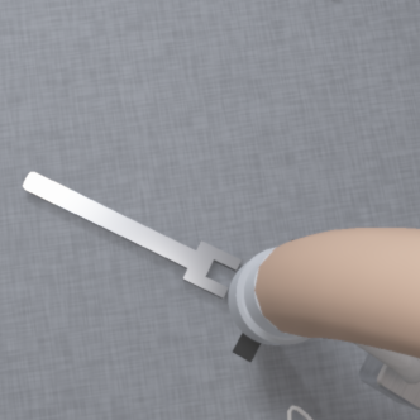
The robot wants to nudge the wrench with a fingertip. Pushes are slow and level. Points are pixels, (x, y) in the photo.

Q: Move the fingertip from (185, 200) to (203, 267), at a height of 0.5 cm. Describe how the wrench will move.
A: It slides, and turns clockwise by about 10° (seen from above).
